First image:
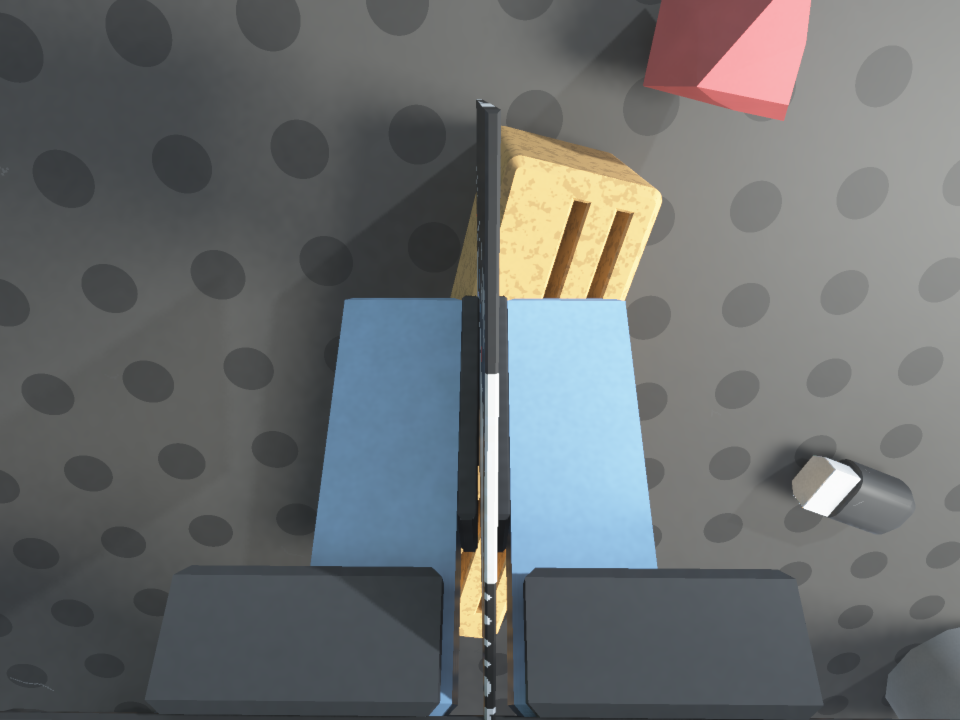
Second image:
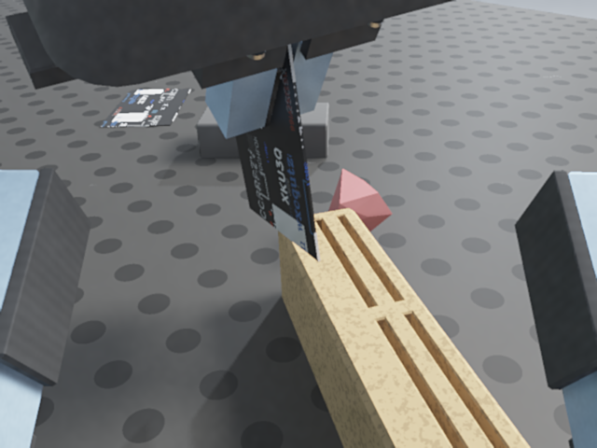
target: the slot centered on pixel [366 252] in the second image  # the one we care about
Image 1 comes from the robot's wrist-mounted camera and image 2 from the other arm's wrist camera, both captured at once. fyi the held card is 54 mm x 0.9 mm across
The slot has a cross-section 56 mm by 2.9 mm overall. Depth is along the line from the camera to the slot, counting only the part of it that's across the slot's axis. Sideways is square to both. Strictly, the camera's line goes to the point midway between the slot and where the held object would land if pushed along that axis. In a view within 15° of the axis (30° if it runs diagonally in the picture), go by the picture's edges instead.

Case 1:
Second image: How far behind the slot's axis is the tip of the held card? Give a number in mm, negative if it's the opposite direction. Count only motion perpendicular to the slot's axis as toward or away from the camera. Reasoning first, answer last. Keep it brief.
The second image: tip at [281, 232], slot at [366, 252]
The first image: tip at [479, 248], slot at [580, 335]
Let g be the gap along the axis, d the offset away from the second image's camera, and s the offset to the right in the second image
s ≈ -30.8 mm
In the second image it looks 6.1 mm out along the axis: 0.82 g + 0.57 d + 0.05 s = 6.1
In the first image it looks -10.7 mm across the axis (right is positive): 0.85 d + 0.53 s = -10.7
Solving: g = 4.7 mm, d = 6.6 mm
=> 6.6
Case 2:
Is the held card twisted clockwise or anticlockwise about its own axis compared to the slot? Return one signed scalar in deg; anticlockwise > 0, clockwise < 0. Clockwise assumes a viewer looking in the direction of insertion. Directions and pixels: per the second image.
14
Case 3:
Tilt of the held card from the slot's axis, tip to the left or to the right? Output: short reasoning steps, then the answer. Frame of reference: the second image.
Tip at [281, 232]
30 mm back along its center line: [268, 156]
If it were straight, that would be at [277, 158]
The difference has a component of 9.2 px to the left
At about 2.91 px/mm, that's 9.2 / 2.91 = 3.2 mm
Its rear end leans asin(3.2 / 30) = 6° that way, so its tip points to the right
=> Right
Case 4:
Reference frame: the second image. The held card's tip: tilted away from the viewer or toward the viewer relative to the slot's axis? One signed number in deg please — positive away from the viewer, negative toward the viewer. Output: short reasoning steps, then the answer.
Tip at [281, 232]
30 mm back along its center line: [268, 156]
If it were straight, that would be at [277, 158]
The difference has a component of 2.3 px away from the viewer
At about 1.26 px/mm, that's 2.3 / 1.26 = 1.8 mm
Its rear end leans asin(1.8 / 30) = 3° that way, so its tip points toward the viewer
=> -3
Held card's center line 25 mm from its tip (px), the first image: [480, 283]
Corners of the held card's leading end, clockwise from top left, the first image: [476, 107], [481, 107], [481, 369], [477, 369]
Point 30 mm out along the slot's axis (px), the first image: [614, 409]
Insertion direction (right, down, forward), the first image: [-0.07, -0.48, 0.88]
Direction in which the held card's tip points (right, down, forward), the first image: [-0.01, -0.38, 0.92]
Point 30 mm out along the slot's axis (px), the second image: [369, 178]
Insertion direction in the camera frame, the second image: [0.03, 0.85, 0.53]
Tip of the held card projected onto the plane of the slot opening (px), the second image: [282, 242]
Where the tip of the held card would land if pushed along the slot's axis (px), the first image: [477, 240]
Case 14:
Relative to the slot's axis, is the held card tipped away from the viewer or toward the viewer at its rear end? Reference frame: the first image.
Toward
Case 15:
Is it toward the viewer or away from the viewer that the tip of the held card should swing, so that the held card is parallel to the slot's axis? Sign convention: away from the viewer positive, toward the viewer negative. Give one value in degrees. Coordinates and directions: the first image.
-7
